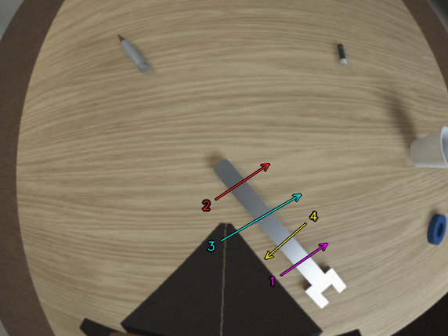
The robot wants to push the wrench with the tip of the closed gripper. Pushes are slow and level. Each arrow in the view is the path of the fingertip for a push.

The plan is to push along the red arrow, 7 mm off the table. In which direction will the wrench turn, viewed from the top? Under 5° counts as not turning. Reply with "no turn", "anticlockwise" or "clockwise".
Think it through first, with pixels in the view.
The push goes from (215, 199) to (268, 164).
In the view, it goes mostly right.
The center of mass is at (290, 248).
The push's line passes above the center of mass.
Pushing right, above the center of mass, turns it clockwise.
Answer: clockwise
